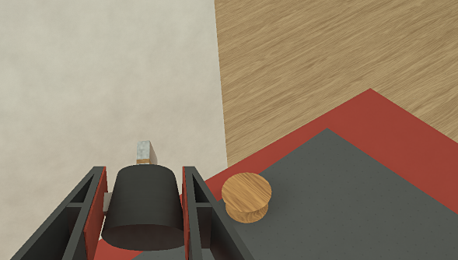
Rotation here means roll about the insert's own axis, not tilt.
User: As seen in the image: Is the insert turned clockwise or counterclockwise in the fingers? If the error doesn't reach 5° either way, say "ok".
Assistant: Counterclockwise

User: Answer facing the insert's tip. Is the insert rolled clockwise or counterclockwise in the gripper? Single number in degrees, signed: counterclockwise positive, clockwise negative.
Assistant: -10

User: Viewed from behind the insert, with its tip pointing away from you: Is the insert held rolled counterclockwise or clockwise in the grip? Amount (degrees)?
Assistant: Counterclockwise, 10°

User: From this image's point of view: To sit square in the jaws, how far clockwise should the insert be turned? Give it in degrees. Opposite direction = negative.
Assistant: +10
